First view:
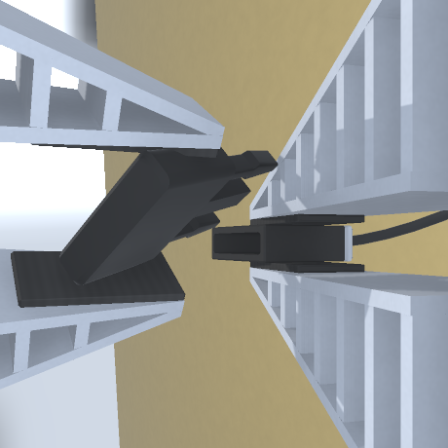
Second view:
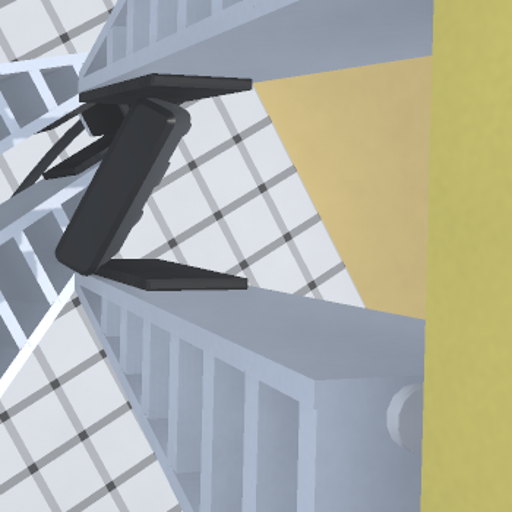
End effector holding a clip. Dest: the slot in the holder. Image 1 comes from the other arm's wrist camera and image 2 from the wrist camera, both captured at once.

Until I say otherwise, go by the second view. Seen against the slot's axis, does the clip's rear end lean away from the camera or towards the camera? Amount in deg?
towards, 34°
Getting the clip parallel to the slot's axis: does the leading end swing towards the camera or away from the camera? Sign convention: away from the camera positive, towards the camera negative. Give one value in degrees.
-34
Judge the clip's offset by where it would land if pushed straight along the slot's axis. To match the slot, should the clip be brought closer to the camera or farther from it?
Farther
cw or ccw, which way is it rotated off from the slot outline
ccw
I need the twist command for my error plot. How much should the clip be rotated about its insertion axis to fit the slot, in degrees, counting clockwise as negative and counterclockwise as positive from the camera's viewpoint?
-33°
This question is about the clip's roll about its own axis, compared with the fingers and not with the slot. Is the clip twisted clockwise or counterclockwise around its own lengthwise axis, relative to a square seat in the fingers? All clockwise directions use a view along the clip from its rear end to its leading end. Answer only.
clockwise
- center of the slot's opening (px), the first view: [235, 243]
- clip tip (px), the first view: [239, 190]
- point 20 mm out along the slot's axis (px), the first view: [162, 243]
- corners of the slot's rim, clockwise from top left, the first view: [213, 233], [260, 231], [260, 255], [213, 253]
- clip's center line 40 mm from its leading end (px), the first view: [122, 220]
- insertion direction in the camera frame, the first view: [0.91, 0.00, 0.41]
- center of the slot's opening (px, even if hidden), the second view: [180, 80]
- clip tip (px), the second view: [156, 168]
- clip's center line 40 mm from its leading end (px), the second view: [117, 187]
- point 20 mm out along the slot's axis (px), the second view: [228, 69]
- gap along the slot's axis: 7.9 mm
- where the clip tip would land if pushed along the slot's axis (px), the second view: [139, 168]
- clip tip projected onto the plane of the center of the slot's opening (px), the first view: [269, 191]
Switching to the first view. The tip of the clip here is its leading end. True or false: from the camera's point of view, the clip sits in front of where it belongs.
True
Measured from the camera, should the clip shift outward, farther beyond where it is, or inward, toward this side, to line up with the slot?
Outward
